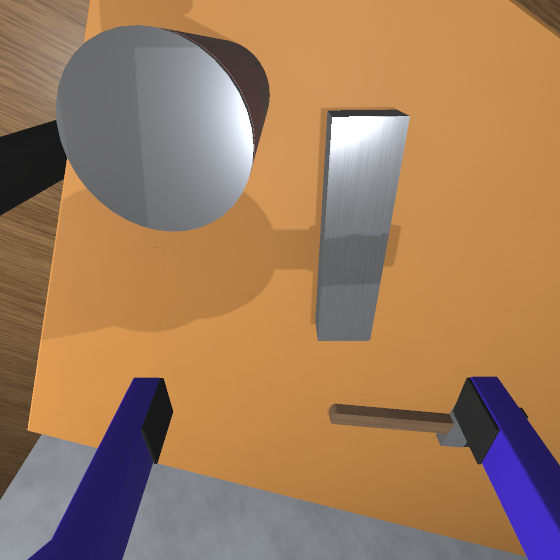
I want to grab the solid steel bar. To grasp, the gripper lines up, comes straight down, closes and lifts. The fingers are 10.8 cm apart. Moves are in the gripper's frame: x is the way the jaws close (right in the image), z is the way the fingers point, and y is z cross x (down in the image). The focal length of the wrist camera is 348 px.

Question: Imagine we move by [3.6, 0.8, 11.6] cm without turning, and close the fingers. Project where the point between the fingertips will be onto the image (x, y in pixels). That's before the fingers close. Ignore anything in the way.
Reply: [354, 258]

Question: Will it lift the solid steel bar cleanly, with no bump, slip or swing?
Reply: No
